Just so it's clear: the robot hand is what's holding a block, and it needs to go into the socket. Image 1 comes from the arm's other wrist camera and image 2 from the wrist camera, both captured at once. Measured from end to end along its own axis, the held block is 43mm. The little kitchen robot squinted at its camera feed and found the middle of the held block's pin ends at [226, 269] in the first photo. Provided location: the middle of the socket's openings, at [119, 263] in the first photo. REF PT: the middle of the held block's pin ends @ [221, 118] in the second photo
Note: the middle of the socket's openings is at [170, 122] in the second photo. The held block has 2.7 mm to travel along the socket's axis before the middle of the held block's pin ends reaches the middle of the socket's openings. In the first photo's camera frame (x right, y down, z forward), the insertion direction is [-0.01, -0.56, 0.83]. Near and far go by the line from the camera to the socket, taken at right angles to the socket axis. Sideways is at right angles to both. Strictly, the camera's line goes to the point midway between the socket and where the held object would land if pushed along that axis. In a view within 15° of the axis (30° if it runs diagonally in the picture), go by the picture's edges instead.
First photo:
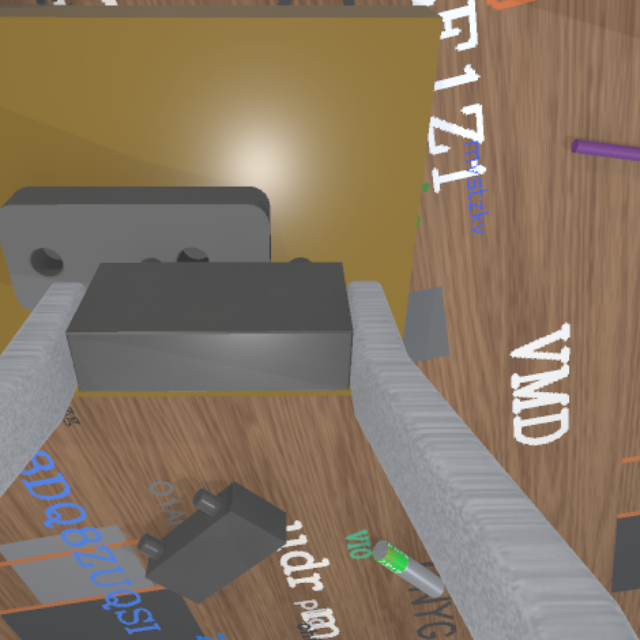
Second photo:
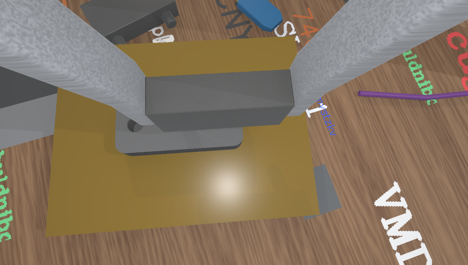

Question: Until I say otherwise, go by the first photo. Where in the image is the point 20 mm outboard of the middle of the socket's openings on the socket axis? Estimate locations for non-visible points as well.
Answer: [102, 300]
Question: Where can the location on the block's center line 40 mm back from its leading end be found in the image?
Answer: [213, 354]
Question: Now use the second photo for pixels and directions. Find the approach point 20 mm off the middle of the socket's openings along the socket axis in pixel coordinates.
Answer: [162, 112]
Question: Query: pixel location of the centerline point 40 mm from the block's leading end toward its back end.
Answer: [219, 94]
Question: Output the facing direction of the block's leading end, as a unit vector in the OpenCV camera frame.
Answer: [-0.03, 0.22, 0.97]
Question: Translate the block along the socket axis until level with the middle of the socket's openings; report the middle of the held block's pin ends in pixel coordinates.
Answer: [221, 120]
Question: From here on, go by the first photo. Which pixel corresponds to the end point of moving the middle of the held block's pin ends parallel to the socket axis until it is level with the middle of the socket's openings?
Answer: [227, 265]
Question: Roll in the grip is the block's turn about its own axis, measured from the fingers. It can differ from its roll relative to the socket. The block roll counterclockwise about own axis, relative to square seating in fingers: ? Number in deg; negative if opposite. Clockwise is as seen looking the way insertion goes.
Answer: 0
